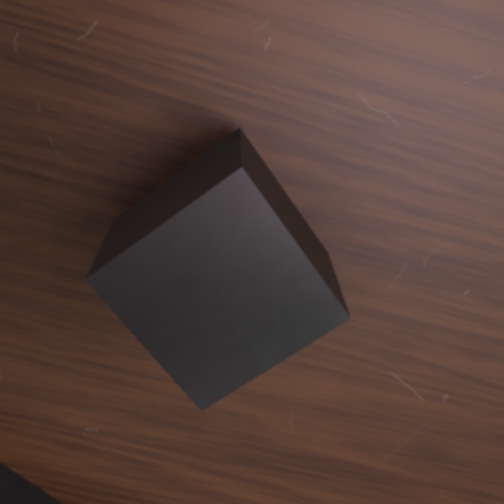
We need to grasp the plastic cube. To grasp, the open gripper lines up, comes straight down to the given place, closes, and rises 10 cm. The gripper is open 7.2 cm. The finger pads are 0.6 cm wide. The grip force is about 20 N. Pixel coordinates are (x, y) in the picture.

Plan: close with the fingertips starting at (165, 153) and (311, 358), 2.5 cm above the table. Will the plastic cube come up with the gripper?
Yes
